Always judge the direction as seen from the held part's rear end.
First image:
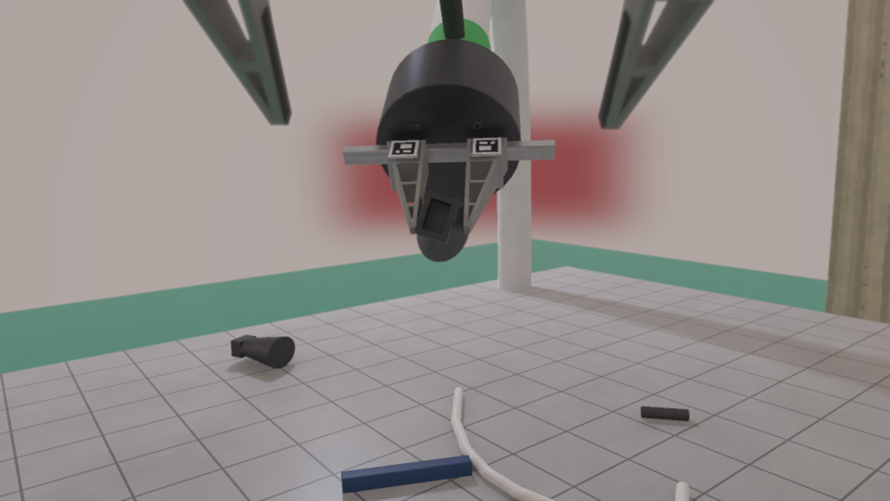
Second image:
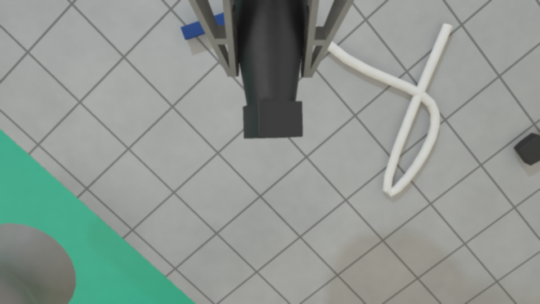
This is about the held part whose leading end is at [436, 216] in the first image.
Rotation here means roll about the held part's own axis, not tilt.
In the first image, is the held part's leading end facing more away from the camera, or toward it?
toward
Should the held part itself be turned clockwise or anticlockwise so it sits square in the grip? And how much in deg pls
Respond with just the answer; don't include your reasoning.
clockwise, 17.9 degrees
